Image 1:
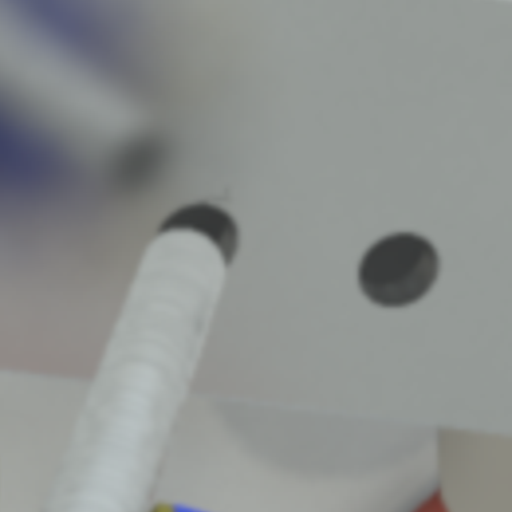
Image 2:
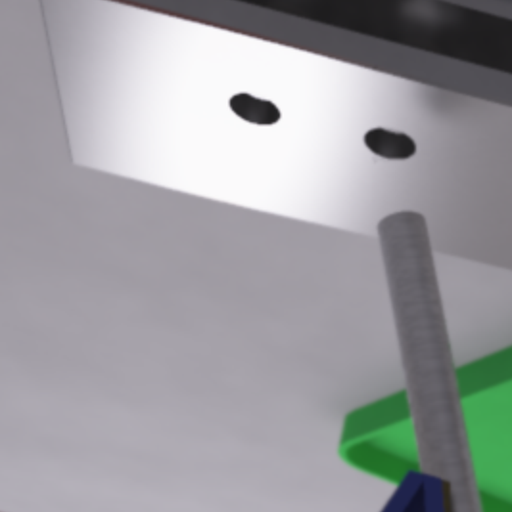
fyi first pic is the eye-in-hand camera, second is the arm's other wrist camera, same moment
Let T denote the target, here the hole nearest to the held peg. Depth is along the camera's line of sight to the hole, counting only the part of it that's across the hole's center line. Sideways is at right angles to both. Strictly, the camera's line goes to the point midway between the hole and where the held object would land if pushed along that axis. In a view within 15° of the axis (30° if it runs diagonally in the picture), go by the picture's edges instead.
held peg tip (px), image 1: (183, 267)
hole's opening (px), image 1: (197, 242)
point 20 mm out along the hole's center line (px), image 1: (260, 382)
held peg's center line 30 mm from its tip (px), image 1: (100, 497)
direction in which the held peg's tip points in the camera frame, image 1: [0.20, -0.47, 0.86]
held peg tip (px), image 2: (401, 224)
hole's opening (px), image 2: (389, 143)
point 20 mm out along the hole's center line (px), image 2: (355, 305)
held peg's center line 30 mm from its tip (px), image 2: (450, 483)
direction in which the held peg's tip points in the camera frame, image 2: [-0.18, -0.93, 0.32]
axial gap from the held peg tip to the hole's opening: 8.4 mm
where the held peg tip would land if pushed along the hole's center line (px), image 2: (414, 159)
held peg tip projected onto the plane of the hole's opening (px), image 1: (160, 213)
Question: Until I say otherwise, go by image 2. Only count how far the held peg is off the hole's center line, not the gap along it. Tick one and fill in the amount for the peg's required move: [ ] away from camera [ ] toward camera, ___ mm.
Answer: Toward camera, 1.8 mm
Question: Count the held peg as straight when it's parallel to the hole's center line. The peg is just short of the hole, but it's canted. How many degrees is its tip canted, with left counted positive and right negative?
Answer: +19°
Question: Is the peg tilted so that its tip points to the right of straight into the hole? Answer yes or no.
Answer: no
